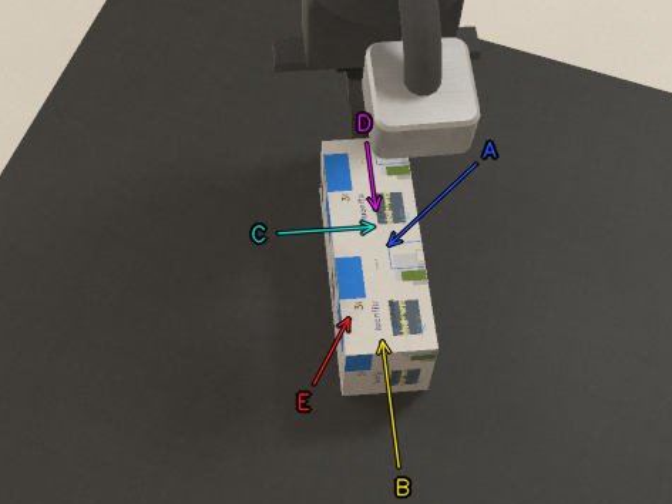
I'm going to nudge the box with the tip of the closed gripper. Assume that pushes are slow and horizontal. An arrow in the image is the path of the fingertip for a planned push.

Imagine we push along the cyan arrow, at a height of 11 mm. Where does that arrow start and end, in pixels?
From [277, 233] to [373, 226]

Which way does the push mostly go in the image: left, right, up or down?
right

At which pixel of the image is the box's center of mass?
[373, 263]

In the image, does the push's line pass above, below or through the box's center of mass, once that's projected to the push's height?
Above it

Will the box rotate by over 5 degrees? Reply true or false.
true
